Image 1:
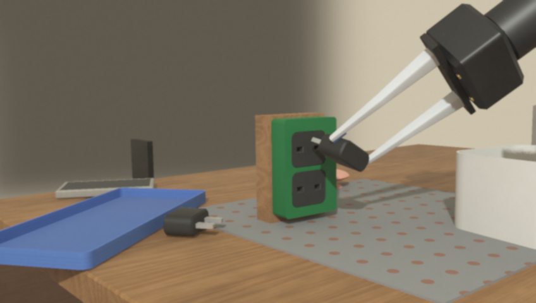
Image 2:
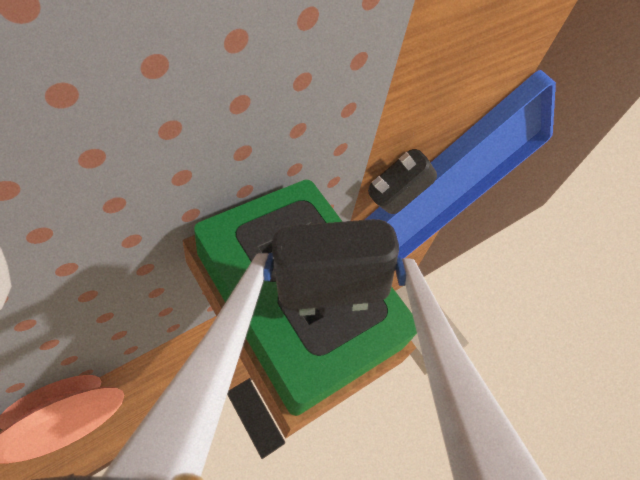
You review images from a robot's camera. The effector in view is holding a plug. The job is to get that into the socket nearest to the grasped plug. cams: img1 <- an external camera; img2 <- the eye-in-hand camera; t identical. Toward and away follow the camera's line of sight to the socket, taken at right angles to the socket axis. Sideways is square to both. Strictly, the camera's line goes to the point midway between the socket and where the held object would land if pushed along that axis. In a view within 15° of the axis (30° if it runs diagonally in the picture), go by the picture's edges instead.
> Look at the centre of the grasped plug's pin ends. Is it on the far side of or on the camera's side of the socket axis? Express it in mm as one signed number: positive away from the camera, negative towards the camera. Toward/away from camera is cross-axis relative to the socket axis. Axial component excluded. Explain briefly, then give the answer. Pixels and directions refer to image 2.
Image 2: tip at (333, 309), socket at (333, 304)
Image 1: tip at (320, 144), socket at (308, 148)
Let g be the gap along the axis, d the offset away from image 2's camera, and s the offset to the right in image 2
s ≈ 0.6 mm
In image 2 it looks -1.8 mm out along the axis: 0.45 g + 0.89 d = -1.8
In image 1 it looks 10.3 mm out along the axis: 0.64 g - 0.55 d - 0.54 s = 10.3
Solving: g = 10.4 mm, d = -7.3 mm
=> -7.3
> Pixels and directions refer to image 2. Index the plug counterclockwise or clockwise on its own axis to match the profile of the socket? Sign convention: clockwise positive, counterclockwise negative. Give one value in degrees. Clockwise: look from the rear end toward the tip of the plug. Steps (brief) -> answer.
Across its tip, its midline runs from (299, 312) to (366, 306)
Matched to the socket, that would run from (304, 325) to (360, 293)
So it's rolled about 28° clockwise
=> -28
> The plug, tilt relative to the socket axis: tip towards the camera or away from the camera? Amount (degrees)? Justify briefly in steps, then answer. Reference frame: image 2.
Tip at (333, 309)
30 mm back along its center line: (334, 267)
If it were straight, that would be at (347, 275)
The difference has a component of 2.8 px away from the camera
At about 2.33 px/mm, that's 2.8 / 2.33 = 1.2 mm
Its rear end leans asin(1.2 / 30) = 2° that way, so its tip points towards the camera
=> 2 degrees towards
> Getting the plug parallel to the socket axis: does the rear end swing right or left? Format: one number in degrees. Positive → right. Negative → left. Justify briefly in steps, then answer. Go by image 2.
Tip at (333, 309)
30 mm back along its center line: (334, 267)
If it were straight, that would be at (347, 275)
The difference has a component of 15.4 px left
At about 2.71 px/mm, that's 15.4 / 2.71 = 5.7 mm
Its rear end leans asin(5.7 / 30) = 11° that way, so its tip points right
=> 11
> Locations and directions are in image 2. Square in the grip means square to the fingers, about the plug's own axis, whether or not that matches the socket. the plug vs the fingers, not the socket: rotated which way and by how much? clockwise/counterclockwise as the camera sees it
counterclockwise, 9°
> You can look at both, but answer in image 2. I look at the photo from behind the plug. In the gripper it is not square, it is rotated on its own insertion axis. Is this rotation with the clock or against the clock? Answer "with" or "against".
against
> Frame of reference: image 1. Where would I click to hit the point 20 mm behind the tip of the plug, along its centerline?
(335, 149)
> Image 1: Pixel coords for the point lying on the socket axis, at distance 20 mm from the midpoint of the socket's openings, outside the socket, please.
(322, 150)
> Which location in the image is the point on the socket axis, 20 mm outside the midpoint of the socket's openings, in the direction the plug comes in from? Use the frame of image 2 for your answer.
(342, 284)
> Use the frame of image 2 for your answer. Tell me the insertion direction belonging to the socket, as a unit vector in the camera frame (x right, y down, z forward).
[-0.16, 0.53, 0.83]
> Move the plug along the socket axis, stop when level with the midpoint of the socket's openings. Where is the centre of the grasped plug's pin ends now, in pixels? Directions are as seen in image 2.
(328, 318)
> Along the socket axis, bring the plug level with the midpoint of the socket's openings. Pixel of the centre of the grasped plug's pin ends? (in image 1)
(313, 143)
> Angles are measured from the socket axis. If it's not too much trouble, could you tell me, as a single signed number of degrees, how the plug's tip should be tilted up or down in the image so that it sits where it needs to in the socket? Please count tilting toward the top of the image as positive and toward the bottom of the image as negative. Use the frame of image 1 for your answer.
-9°
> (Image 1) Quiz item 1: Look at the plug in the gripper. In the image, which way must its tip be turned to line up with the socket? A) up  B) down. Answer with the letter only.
B
